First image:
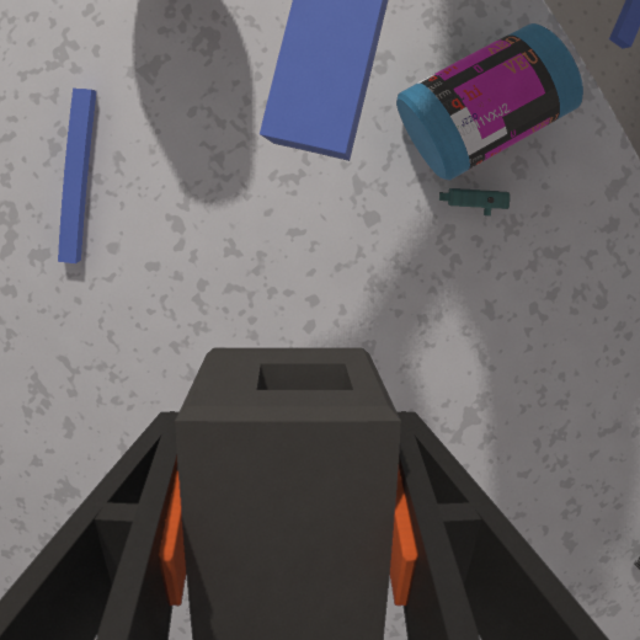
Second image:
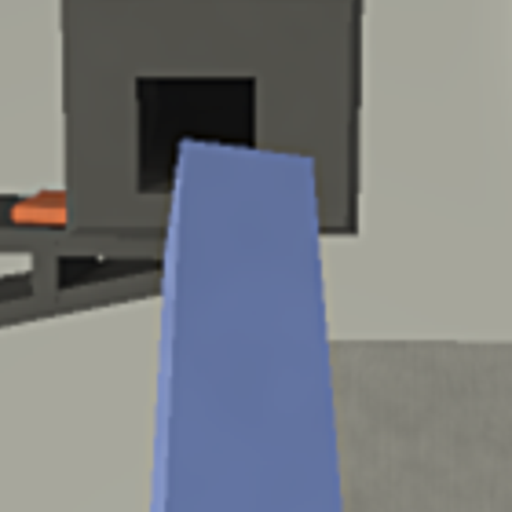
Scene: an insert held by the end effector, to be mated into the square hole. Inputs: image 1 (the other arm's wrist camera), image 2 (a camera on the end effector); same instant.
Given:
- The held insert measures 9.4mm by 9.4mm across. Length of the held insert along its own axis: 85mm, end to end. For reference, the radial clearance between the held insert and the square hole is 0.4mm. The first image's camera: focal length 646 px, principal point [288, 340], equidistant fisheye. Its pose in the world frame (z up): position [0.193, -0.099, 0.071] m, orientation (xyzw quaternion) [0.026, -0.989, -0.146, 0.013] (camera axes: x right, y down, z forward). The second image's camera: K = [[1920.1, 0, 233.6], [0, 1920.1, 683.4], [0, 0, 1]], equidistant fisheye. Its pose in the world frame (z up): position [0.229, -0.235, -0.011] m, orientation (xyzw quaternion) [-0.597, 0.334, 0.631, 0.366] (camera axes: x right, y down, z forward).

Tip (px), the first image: [307, 148]
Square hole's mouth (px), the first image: [303, 376]
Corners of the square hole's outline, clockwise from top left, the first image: [260, 363], [345, 363], [353, 389], [256, 390]
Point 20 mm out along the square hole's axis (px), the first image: [304, 196]
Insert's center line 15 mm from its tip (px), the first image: [337, 24]
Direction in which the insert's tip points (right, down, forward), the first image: [-0.23, 0.95, 0.22]
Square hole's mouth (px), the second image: [196, 135]
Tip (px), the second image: [237, 206]
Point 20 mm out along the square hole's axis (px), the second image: [188, 185]
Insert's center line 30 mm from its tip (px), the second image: [239, 430]
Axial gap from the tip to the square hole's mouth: 25.4 mm
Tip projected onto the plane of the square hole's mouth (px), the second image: [239, 139]
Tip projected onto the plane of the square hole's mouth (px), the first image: [306, 367]
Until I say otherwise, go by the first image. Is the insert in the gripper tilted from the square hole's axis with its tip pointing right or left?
Left
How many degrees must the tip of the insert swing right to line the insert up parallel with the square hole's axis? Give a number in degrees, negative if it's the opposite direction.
13
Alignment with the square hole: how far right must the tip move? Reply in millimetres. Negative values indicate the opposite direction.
-0.2
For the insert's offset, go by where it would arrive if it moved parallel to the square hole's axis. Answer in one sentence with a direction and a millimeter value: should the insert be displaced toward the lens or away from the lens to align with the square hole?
It should be displaced 3.7 mm toward the lens.
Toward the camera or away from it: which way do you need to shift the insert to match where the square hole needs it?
Toward
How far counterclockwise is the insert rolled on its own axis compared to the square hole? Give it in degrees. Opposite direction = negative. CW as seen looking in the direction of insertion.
-9
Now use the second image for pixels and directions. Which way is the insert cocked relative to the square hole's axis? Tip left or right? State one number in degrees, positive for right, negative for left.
-1
